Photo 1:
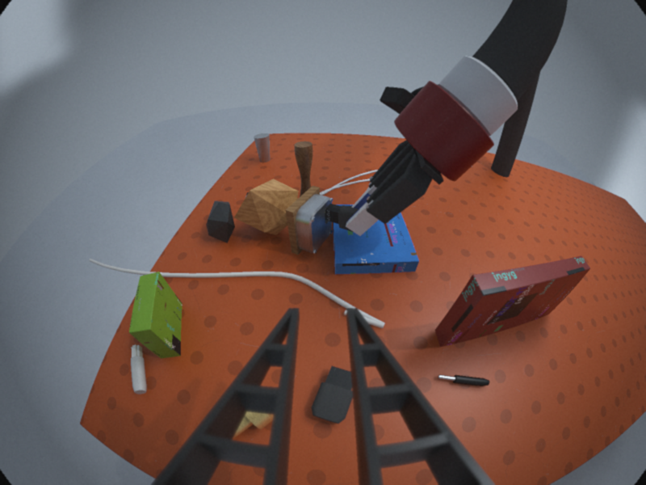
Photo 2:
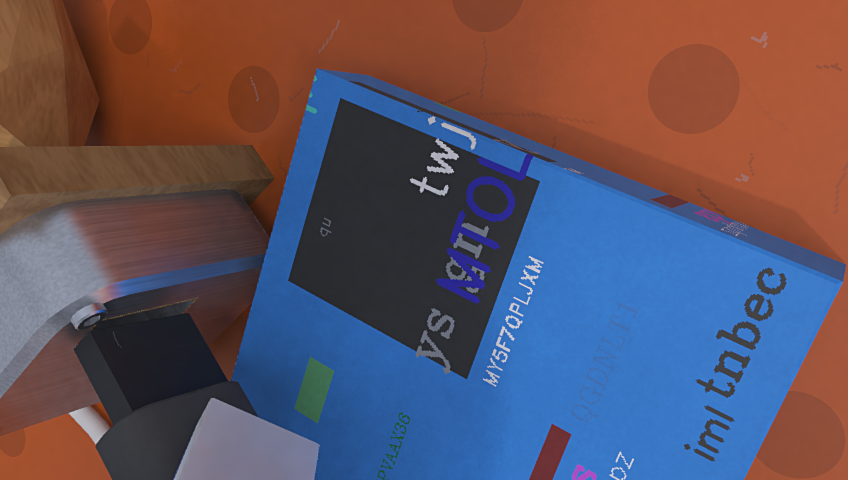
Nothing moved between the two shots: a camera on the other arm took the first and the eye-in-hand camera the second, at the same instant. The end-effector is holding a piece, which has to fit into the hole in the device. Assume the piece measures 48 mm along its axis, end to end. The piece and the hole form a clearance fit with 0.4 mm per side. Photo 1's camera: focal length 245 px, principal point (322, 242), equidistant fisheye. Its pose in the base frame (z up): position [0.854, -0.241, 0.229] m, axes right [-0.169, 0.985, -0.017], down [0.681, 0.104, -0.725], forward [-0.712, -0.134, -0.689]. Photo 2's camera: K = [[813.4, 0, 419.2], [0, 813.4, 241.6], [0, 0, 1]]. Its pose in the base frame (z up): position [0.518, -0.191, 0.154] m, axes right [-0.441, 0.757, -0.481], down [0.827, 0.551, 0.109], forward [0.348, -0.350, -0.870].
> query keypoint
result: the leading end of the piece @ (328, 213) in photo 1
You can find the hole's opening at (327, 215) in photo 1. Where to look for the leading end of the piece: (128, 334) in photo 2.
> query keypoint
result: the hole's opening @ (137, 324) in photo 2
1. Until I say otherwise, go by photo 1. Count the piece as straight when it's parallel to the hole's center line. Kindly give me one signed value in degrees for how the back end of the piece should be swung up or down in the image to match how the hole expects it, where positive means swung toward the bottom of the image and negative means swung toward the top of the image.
+2°
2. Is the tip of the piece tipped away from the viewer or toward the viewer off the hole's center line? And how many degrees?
Away, 2 degrees
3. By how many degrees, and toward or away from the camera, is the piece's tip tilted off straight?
2 degrees, away from the camera.
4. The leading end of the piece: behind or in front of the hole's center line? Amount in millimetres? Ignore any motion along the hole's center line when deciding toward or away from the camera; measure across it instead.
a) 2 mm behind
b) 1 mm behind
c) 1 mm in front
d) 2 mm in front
d
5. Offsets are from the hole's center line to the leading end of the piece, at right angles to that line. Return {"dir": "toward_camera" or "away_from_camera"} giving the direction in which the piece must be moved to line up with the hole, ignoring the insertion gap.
{"dir": "away_from_camera"}
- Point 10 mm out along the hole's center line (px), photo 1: (334, 217)
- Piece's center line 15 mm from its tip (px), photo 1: (339, 216)
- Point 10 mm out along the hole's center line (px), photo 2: (162, 366)
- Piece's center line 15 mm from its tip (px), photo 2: (165, 400)
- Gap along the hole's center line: 2 mm
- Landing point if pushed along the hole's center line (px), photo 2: (123, 326)
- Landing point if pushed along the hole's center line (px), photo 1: (327, 212)
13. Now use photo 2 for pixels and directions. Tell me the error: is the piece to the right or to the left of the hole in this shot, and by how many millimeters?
To the left, 2 millimeters
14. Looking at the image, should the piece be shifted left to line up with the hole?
No
